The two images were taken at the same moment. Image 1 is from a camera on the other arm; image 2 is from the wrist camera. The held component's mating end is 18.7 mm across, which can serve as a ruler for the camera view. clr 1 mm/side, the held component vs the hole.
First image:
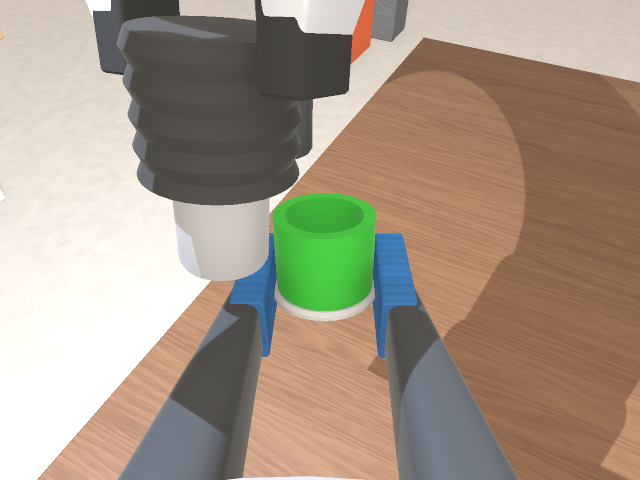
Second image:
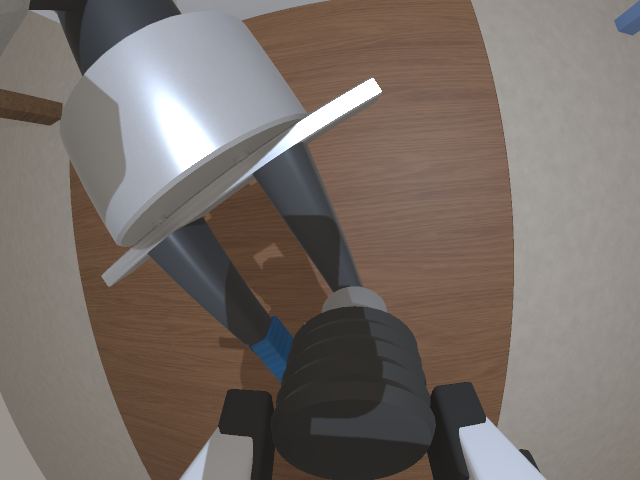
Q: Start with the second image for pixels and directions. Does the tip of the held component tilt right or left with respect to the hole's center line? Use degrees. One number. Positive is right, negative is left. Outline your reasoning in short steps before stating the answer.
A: Tip at (354, 313)
30 mm back along its center line: (353, 390)
If it were straight, that would be at (367, 389)
The difference has a component of 13.9 px left
At about 4.85 px/mm, that's 13.9 / 4.85 = 2.9 mm
Its back end leans asin(2.9 / 30) = 6° that way, so its tip points right
Final answer: 6
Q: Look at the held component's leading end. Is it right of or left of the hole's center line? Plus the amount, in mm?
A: 8.5 mm right
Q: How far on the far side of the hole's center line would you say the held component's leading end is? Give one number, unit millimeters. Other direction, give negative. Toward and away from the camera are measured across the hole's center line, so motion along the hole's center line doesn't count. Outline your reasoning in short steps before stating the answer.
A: The second image: tip at (354, 313), hole at (333, 385)
The first image: tip at (224, 255), hole at (324, 213)
Let g be the gap along the axis, d the offset away from the second image's camera, and s the offset to the right in the second image
s ≈ 8.5 mm
In the second image it looks -20.1 mm out along the axis: 0.72 g + 0.7 d - 0.04 s = -20.1
In the first image it looks -8.8 mm out along the axis: 0.9 g + 0.39 d + 0.2 s = -8.8
Solving: g = 1.0 mm, d = -29.3 mm
Final answer: -29.3
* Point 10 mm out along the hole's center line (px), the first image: (324, 177)
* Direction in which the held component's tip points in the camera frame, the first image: [-0.07, 0.84, 0.53]
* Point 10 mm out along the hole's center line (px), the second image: (334, 407)
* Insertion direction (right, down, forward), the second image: [0.00, -0.33, 0.94]
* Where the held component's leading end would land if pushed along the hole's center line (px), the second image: (353, 310)
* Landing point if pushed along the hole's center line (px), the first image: (225, 261)
